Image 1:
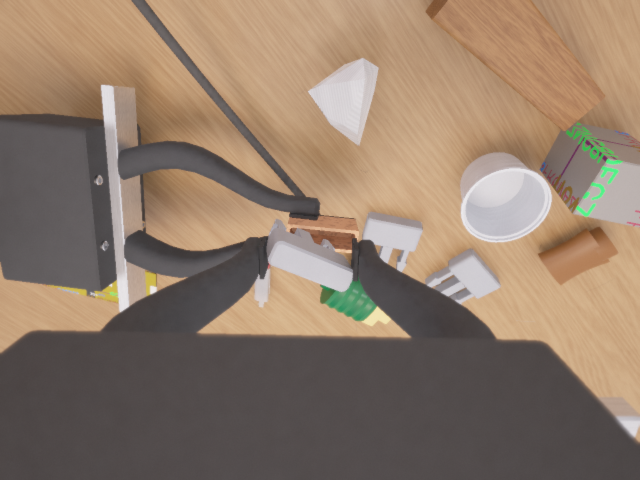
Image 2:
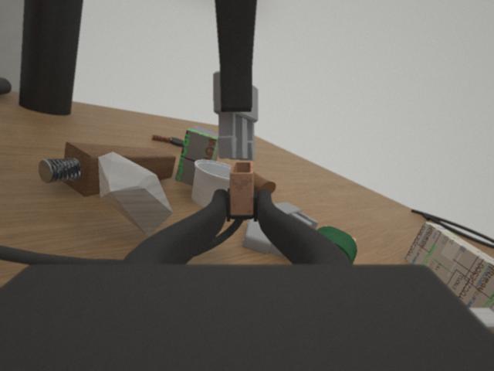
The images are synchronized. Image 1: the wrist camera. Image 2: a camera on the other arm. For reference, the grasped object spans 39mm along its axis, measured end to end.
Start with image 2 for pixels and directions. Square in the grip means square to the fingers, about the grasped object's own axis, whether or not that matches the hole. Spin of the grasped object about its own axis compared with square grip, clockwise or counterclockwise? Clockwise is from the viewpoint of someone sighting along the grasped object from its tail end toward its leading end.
clockwise
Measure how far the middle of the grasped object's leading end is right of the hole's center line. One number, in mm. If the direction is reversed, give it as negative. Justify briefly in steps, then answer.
Leading end at [237, 159], hole at [242, 167]
Gap along the axis ≈ 5.9 mm
Pushed straight in, it lands at [238, 170]
Its miss has a component of 4.4 px left
Scale that way ≈ 1.87 px/mm
Offset = 4.4 / 1.87 = 2.4 mm
=> -2.4
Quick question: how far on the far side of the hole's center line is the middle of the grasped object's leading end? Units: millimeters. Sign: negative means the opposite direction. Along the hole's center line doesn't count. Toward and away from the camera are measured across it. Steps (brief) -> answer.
Image 2: leading end at [237, 159], hole at [242, 167]
Image 1: leading end at [299, 236], hole at [322, 239]
Let g be the gap along the axis, d the offset away from image 2's camera, and s the offset to the right in image 2
s ≈ -2.3 mm
In image 2 it looks 3.9 mm out along the axis: 0.98 g + 0.17 d = 3.9
In image 1 it looks -10.9 mm across the axis (right is positive): 1.0 d - 0.05 s = -10.9
Solving: g = 5.9 mm, d = -11.0 mm
=> -11.0
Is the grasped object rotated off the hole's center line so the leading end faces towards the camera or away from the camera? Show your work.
If it were straight, the grasped object would be seen about 81° from end-on
It's seen about 92° from end-on
Its tail end leans 92 - 81 = 11° away from the camera, so its leading end points towards the camera
=> towards
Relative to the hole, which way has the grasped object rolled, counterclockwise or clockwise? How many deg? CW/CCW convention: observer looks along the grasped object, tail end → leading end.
clockwise, 21 degrees
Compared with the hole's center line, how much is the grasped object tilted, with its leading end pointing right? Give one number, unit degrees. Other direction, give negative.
0
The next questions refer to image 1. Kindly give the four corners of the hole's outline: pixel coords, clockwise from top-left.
[290, 227], [355, 233], [353, 250], [288, 244]
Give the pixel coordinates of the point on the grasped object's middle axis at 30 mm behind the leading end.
[309, 259]
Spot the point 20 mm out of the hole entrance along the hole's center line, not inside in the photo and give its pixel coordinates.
[321, 252]
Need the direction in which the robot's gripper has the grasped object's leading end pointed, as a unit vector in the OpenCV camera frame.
[-0.19, -0.36, 0.91]
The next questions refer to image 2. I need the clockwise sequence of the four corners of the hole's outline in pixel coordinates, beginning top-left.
[235, 162], [250, 162], [250, 172], [232, 172]
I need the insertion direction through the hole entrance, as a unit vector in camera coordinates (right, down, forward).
[0.00, 0.96, 0.26]
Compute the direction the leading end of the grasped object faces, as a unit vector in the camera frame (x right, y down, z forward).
[0.00, 1.00, 0.08]
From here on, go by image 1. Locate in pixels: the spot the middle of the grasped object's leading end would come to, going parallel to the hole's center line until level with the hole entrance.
[300, 233]
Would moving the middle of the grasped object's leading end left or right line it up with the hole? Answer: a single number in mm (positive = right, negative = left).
11.1
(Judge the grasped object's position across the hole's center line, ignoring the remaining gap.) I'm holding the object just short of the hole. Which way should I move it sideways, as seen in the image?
Right.
